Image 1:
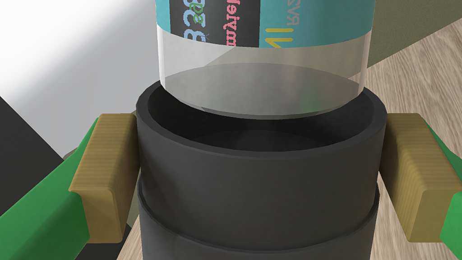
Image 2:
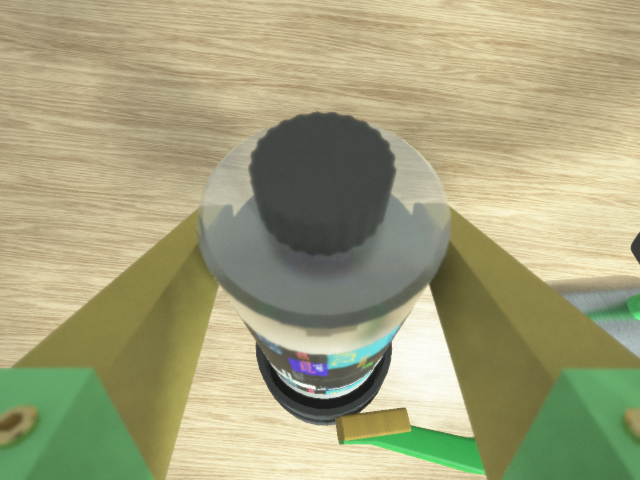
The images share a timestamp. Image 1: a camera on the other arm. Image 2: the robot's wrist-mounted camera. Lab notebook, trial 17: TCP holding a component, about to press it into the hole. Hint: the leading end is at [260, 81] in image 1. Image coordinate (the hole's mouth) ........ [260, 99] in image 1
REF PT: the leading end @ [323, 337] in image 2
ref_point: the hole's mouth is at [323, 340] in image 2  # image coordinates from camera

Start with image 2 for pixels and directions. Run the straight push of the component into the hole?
Yes. It's lined up and straight, so slide it straight in.
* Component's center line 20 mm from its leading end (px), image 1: [263, 10]
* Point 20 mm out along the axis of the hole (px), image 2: [323, 329]
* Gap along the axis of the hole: 5.5 mm
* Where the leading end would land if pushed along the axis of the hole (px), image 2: [323, 340]
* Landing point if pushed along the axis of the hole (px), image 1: [260, 99]
